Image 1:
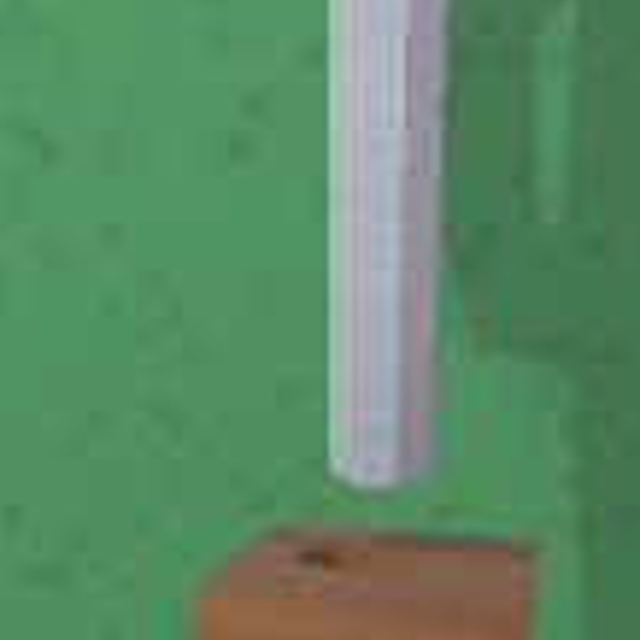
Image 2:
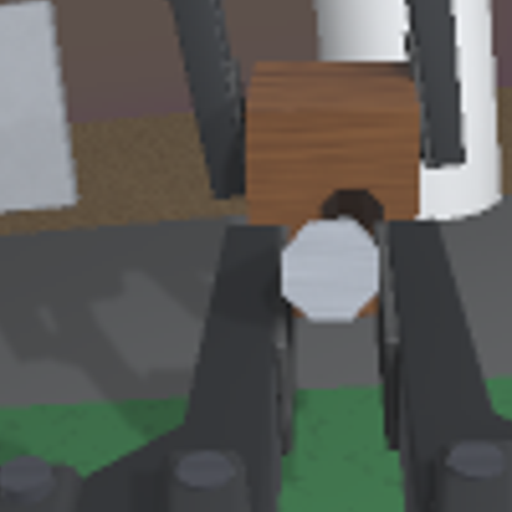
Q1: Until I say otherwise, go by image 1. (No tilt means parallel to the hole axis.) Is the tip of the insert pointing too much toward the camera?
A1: No
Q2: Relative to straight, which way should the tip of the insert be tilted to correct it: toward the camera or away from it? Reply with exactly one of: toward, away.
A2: toward
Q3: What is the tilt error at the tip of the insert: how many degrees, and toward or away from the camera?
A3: 21° away from the camera
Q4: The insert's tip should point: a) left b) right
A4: a
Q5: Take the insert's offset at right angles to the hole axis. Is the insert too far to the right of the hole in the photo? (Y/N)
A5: Y
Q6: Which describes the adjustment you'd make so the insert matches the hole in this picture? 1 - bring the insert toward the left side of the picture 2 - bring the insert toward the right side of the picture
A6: 1
